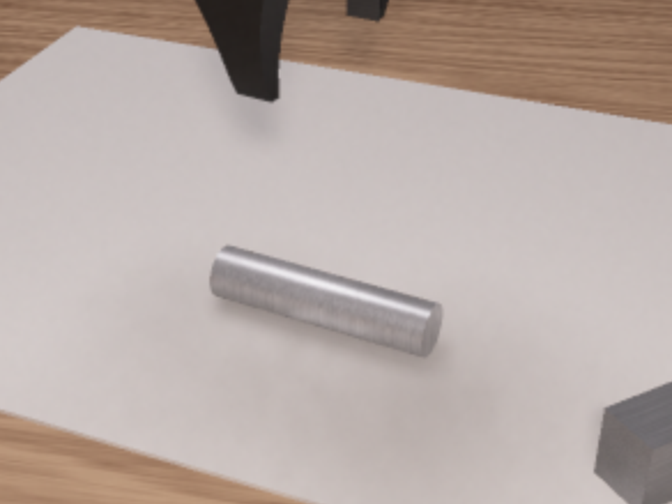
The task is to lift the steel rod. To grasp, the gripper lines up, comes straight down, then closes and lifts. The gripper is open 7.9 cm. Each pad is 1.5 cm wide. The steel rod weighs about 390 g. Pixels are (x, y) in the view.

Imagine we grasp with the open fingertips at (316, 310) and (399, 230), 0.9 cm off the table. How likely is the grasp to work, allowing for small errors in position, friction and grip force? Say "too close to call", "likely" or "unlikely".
unlikely
